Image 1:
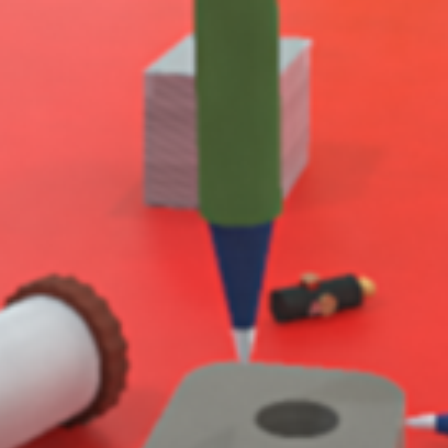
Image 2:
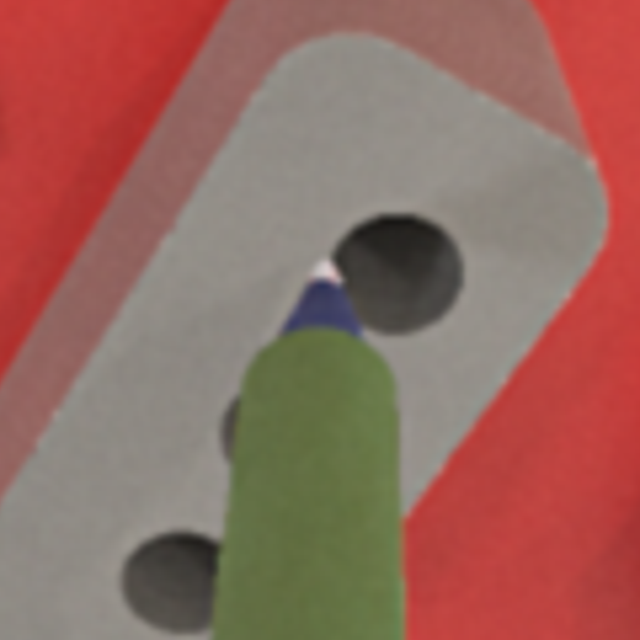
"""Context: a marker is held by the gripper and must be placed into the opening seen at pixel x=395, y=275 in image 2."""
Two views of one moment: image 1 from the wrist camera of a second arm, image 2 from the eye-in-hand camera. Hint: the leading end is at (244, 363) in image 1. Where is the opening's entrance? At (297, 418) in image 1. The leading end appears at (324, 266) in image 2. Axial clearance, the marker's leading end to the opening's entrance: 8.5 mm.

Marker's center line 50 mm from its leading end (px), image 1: (237, 59)
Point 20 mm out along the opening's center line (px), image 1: (299, 301)
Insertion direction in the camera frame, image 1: [-0.01, 0.98, 0.20]
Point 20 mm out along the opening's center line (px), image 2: (406, 370)
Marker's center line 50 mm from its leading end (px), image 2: (311, 566)
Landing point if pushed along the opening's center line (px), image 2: (323, 229)
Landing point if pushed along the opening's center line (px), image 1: (244, 412)
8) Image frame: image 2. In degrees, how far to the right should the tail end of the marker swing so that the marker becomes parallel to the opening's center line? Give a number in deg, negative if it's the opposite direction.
2
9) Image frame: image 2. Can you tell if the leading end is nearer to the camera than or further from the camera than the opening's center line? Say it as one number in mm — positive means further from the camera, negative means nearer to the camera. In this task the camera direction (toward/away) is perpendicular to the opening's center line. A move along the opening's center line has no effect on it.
-5.5
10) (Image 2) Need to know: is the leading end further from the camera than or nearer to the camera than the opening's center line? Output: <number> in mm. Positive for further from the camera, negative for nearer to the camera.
-5.5
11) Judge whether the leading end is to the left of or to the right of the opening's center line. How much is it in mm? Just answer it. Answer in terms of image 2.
Left, 6.9 mm
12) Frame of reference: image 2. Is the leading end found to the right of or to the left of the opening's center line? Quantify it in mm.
Left, 6.9 mm
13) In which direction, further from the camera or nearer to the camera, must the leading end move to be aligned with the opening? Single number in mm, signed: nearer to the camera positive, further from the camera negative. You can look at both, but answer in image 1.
2.1
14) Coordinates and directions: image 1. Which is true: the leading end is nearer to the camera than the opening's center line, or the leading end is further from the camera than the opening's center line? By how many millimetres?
Further, 2.1 mm
